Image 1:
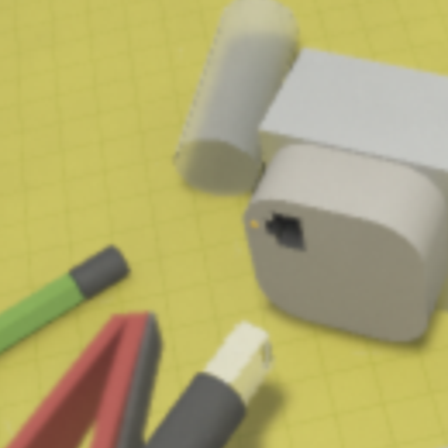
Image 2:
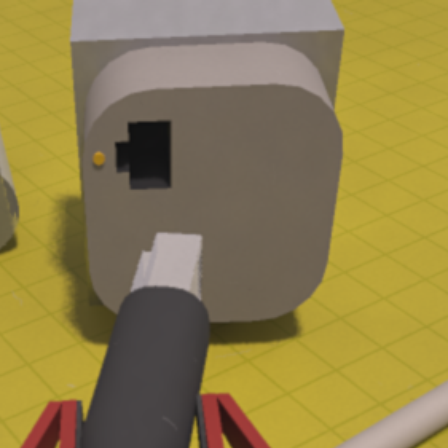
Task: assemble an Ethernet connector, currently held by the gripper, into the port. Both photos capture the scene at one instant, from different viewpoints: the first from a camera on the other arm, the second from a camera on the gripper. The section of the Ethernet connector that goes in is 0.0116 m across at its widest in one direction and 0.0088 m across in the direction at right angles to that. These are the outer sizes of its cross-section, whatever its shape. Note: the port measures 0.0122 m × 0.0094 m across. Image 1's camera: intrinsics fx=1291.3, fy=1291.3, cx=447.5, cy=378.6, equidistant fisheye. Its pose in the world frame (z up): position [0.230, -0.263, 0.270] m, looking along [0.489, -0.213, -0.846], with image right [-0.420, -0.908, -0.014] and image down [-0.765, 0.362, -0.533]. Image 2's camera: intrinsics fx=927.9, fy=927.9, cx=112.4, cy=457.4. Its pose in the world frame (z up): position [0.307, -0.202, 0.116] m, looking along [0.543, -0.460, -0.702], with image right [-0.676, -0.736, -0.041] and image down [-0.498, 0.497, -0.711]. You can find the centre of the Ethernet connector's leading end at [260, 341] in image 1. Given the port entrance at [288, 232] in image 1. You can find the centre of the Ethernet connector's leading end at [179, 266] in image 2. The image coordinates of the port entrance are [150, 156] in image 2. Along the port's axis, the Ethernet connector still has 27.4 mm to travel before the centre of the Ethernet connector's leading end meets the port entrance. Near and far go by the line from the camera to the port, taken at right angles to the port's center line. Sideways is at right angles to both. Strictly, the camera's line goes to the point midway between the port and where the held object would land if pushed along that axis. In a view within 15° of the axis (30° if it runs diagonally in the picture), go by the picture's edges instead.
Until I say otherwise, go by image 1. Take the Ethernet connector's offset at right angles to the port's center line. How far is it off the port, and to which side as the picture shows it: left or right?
4.8 mm to the right
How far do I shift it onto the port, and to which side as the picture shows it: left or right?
4.8 mm to the left
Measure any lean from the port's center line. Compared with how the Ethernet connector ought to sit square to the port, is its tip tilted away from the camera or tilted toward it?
Toward it
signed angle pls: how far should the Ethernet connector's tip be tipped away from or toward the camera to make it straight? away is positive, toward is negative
+5°
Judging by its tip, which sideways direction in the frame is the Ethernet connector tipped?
Right
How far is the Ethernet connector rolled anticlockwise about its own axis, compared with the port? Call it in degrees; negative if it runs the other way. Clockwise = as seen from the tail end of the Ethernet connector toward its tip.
1
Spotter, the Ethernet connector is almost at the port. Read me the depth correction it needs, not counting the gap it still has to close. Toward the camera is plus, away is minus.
+2.5 mm
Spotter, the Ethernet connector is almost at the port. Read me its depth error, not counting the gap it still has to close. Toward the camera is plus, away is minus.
-2.5 mm
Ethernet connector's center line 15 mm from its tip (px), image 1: [222, 393]
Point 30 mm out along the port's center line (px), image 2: [156, 253]
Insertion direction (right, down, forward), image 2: [0.00, -0.70, 0.71]
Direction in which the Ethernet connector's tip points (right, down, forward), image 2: [0.19, -0.70, 0.69]
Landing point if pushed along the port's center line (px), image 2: [170, 177]
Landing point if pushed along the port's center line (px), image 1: [304, 246]
